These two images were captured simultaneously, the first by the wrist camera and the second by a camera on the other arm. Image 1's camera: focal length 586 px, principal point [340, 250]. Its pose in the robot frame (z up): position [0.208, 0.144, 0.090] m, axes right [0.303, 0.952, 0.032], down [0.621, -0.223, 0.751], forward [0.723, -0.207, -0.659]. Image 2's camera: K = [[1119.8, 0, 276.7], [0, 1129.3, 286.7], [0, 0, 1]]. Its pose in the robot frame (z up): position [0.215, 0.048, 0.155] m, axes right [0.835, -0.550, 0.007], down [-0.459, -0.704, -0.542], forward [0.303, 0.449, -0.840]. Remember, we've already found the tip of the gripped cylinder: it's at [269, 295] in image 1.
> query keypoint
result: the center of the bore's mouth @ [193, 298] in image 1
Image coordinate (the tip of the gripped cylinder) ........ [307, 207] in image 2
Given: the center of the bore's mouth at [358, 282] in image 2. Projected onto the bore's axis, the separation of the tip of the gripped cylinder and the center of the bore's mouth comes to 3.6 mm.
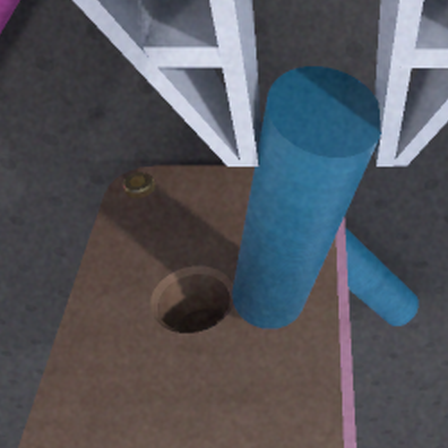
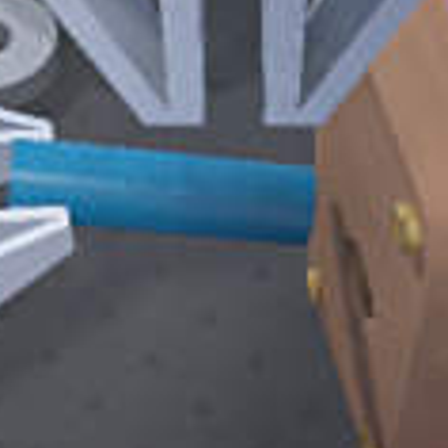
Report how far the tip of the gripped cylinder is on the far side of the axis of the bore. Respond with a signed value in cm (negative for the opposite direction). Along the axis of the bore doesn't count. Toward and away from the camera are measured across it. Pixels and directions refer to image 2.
0.42

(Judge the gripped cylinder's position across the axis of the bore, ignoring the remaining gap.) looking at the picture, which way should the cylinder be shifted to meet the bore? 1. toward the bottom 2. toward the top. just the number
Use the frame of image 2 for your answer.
1

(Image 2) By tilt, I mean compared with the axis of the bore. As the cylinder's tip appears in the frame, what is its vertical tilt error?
Tip tilted down

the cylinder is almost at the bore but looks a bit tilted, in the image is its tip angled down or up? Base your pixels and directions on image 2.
its tip is angled down.

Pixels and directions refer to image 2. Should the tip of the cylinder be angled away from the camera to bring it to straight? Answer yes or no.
no

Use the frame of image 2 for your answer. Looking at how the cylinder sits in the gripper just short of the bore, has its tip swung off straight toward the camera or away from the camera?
Its tip has swung 3° away from the camera.
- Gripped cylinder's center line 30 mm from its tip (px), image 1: [311, 157]
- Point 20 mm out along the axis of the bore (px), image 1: [164, 194]
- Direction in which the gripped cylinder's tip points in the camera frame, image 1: [-0.23, 0.48, 0.84]
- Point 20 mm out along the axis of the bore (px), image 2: [199, 317]
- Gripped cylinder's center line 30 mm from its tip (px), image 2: [66, 183]
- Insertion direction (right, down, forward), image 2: [0.97, -0.20, 0.14]
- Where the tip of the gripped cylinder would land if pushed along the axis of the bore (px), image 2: [334, 201]
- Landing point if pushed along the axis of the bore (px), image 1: [270, 310]

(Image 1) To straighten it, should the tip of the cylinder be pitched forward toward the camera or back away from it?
The tip should be pitched forward toward the camera.

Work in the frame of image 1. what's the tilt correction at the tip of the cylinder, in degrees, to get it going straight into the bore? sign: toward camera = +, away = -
+14°

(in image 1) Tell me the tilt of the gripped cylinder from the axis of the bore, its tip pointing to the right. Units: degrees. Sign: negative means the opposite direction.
-9
